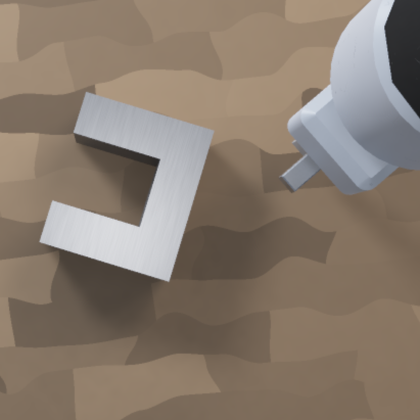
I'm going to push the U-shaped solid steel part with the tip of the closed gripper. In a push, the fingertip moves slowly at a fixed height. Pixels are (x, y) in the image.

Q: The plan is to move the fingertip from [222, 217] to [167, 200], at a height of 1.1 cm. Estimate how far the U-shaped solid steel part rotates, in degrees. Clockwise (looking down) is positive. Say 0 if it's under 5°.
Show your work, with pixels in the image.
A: In the image, it goes mostly left.
The center of mass is at [135, 191].
The push's line passes through the center of mass.
Pushing left, through the center of mass, slides it with almost no turn.
Answer: 0
